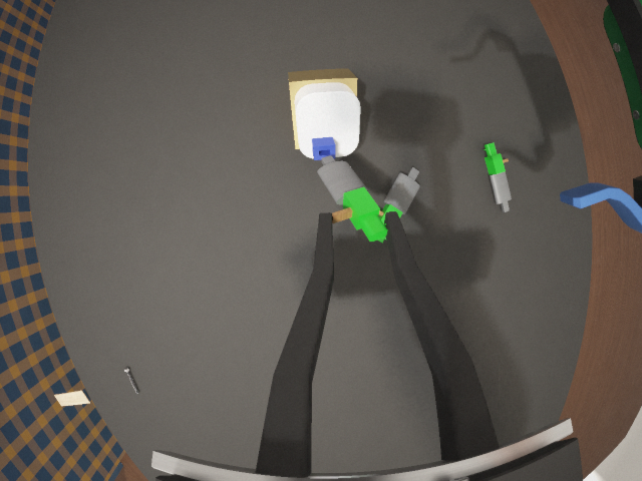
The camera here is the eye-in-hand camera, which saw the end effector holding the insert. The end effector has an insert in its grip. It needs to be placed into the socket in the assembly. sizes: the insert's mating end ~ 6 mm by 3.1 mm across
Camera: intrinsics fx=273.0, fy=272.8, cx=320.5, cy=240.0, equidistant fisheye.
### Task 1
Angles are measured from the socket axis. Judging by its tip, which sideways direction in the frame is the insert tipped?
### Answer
Left
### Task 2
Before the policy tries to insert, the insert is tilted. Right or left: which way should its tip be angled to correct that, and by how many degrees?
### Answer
Right, 14 degrees
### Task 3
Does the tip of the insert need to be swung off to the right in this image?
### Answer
Yes.
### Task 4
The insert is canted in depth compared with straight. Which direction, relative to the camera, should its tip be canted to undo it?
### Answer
Away from the camera
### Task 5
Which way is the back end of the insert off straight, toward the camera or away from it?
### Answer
Away from the camera, by 9°.
